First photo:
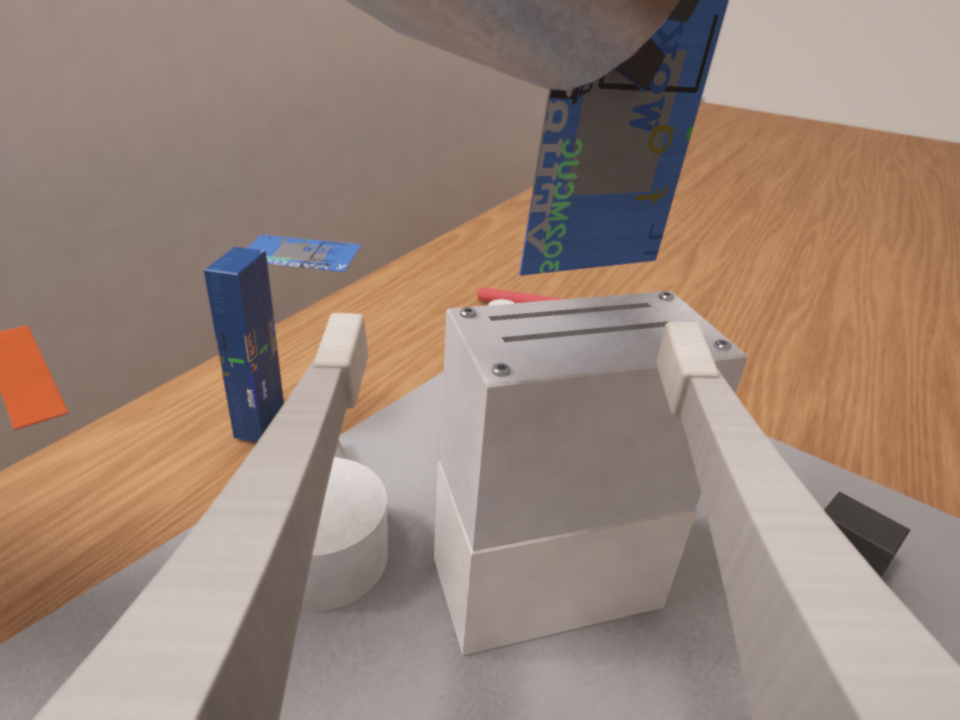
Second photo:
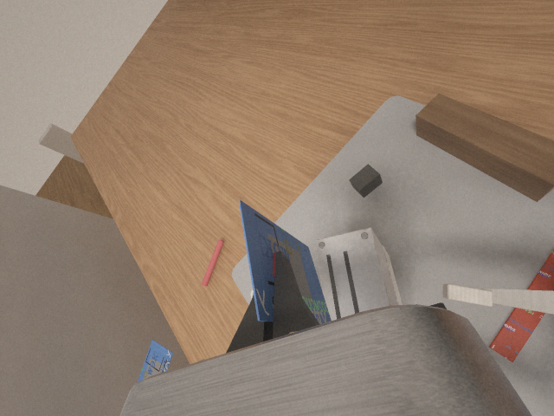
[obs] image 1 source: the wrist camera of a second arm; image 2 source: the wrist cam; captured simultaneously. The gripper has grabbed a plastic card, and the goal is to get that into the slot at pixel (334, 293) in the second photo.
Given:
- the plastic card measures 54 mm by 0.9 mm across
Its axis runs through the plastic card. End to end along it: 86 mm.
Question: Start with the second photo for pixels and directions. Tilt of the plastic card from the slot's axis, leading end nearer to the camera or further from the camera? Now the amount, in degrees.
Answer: Nearer, 1°
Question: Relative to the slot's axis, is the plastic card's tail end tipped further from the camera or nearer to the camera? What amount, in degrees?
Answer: Further, 1°
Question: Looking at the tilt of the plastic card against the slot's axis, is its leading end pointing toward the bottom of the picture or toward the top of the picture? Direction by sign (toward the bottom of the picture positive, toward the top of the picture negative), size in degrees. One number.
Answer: 3
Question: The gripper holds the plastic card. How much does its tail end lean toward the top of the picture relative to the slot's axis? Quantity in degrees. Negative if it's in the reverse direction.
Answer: 3
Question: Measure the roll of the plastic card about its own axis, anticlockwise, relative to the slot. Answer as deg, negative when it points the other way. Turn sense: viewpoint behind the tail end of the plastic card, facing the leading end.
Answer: 11
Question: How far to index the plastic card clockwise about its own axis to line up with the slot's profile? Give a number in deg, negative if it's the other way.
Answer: 11
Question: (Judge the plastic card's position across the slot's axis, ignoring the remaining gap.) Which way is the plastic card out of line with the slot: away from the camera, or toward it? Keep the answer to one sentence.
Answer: It is out of line away from the camera.
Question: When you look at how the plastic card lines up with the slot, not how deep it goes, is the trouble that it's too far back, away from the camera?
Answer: Yes
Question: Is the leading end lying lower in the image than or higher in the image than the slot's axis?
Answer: Higher
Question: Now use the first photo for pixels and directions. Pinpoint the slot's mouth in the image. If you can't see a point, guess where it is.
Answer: [573, 311]
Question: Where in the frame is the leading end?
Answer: [591, 267]
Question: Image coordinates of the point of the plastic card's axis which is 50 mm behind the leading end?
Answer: [628, 103]
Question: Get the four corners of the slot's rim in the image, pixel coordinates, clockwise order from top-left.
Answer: [488, 316], [647, 302], [652, 306], [491, 321]
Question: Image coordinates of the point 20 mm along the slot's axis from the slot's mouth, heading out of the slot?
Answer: [582, 253]
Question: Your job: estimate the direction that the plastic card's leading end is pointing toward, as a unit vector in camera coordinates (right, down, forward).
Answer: [-0.12, 0.85, 0.52]
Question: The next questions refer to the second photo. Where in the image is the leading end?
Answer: [319, 282]
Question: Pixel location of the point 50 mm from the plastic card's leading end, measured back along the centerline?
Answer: [286, 268]
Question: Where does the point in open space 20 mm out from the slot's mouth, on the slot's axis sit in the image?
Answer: [325, 291]
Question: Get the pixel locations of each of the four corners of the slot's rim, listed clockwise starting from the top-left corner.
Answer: [326, 254], [330, 254], [344, 338], [339, 338]
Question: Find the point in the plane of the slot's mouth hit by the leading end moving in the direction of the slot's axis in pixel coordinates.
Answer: [324, 284]
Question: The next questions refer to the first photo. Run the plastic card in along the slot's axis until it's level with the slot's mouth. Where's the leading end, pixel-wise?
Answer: [585, 300]
